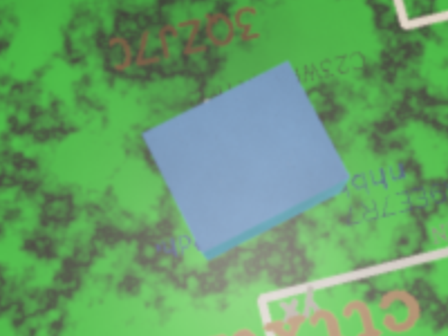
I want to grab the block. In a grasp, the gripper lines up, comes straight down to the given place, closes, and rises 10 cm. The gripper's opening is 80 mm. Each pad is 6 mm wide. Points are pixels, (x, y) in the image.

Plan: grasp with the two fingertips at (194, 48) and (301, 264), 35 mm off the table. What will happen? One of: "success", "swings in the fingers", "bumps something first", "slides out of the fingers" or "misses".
success
